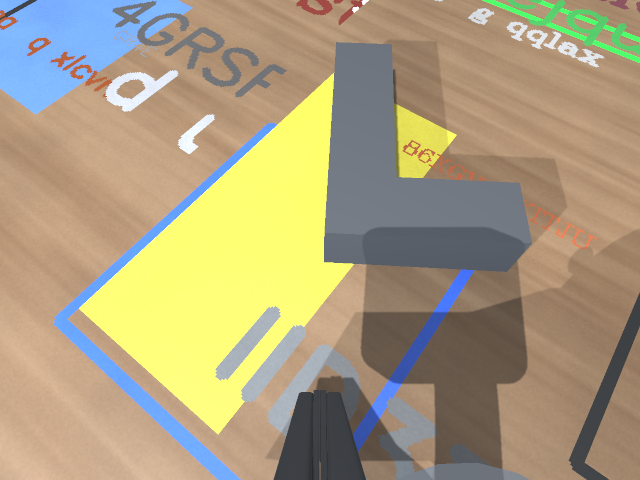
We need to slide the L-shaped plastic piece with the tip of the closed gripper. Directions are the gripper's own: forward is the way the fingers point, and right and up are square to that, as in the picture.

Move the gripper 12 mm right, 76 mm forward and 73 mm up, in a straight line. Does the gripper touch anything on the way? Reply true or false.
true

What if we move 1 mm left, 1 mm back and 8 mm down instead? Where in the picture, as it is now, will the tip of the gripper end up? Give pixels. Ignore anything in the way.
(314, 440)
